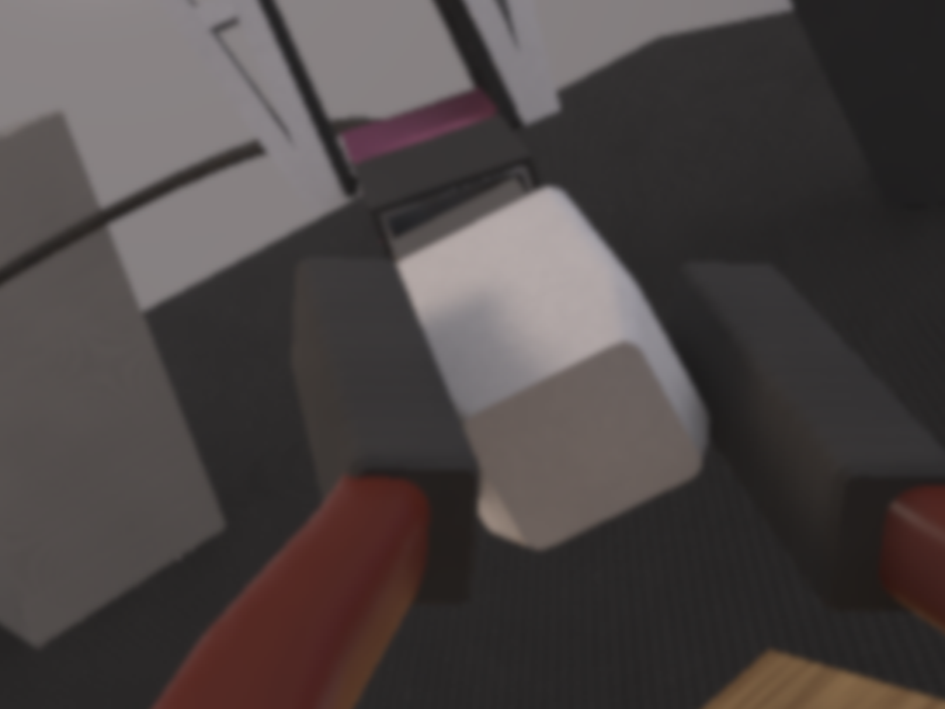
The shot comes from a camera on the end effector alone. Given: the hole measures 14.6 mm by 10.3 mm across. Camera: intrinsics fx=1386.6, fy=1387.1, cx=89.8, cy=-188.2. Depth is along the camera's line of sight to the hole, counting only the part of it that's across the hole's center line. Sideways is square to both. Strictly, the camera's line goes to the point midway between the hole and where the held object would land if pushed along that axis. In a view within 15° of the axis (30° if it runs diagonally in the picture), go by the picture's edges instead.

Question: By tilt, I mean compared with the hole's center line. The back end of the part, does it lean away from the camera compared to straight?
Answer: No
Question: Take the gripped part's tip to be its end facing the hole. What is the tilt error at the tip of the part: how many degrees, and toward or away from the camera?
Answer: 2.6° away from the camera
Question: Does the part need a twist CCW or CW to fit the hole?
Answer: It needs an 8.9° twist CW.
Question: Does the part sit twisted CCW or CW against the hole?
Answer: It sits twisted 8.9° CCW.
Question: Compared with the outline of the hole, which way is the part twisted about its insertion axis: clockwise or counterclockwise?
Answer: It's twisted counterclockwise.
